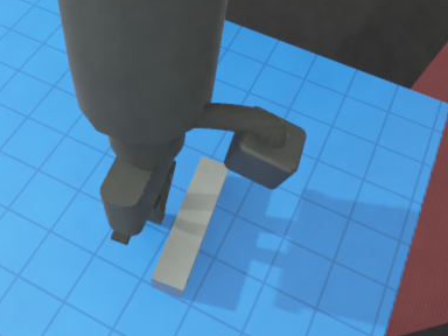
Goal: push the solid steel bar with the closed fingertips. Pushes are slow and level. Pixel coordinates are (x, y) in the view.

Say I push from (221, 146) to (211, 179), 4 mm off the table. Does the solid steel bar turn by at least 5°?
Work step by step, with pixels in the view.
In the view, it goes mostly down.
The center of mass is at (192, 224). Projected to the push's height, it's at (191, 228).
The push's line passes through the center of mass.
Pushing down, through the center of mass, slides it with almost no turn.
Answer: No
